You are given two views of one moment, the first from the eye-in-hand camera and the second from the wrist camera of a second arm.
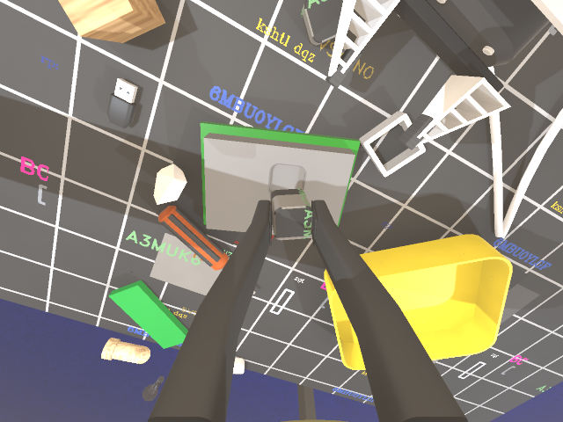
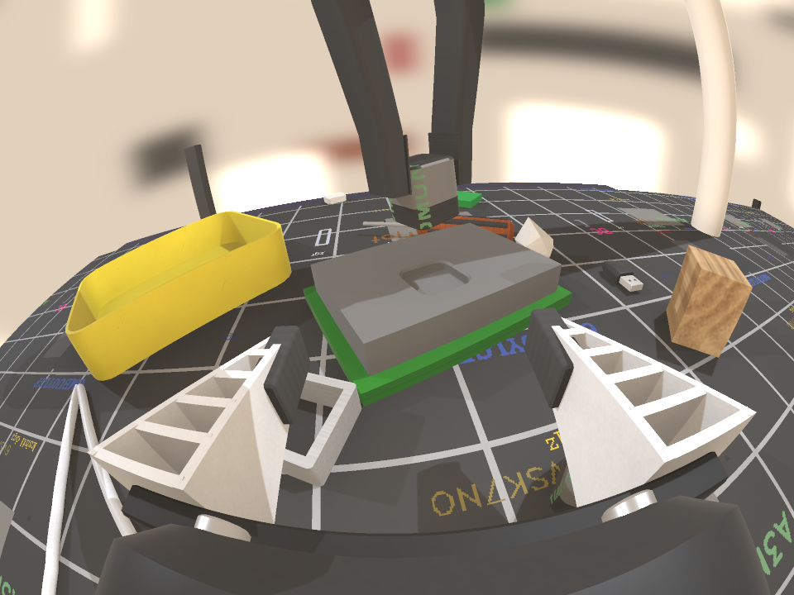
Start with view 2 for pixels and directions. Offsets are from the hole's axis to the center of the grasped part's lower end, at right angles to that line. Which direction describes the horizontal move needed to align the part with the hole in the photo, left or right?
Right
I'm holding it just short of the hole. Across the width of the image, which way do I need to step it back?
To the right.
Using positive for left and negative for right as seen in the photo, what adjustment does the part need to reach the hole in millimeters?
-3.2 mm
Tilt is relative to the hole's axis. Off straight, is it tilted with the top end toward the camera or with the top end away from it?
Top toward
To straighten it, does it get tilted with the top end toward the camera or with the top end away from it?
Top away
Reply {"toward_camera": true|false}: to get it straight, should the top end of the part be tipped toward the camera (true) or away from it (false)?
{"toward_camera": false}
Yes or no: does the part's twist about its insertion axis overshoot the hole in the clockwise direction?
No
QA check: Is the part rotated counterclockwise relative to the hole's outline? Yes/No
Yes
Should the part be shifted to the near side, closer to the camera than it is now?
Yes
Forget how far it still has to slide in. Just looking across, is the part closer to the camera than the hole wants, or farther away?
farther away
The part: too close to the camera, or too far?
Too far
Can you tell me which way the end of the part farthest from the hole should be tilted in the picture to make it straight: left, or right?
Right
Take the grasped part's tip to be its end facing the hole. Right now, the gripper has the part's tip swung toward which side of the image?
Right
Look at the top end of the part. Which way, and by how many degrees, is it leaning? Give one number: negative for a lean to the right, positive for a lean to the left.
+6°
